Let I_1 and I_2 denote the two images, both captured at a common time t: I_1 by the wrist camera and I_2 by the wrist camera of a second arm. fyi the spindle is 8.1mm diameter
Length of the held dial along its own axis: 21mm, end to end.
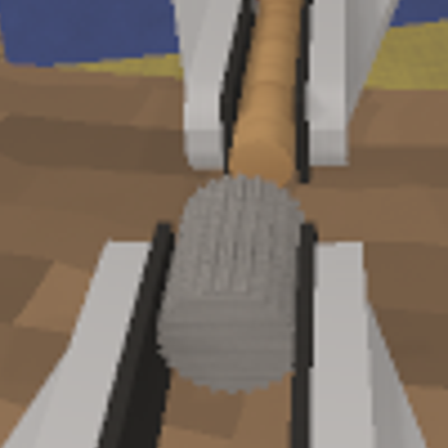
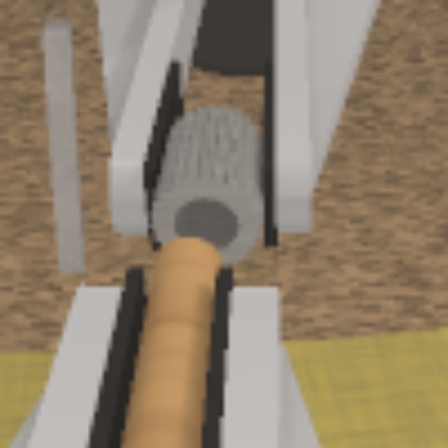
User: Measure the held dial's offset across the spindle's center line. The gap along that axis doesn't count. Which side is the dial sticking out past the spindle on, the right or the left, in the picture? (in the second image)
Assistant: right
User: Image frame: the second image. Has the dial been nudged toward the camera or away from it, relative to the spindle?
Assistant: Away from it
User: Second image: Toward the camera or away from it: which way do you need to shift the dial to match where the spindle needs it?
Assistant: Toward
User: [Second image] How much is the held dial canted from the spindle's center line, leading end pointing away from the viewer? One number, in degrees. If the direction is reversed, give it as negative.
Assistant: 0
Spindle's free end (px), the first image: (260, 167)
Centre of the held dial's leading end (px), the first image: (244, 225)
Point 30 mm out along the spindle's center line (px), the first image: (241, 320)
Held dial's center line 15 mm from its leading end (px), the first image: (233, 305)
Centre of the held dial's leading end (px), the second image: (206, 225)
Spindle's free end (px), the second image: (189, 264)
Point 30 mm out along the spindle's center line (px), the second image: (205, 146)
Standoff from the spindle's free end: 0.0109 m
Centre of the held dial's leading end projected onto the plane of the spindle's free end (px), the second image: (200, 274)
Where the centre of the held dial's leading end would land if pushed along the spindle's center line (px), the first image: (251, 176)
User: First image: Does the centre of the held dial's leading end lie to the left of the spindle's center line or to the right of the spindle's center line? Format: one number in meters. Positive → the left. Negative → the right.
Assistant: 0.0010
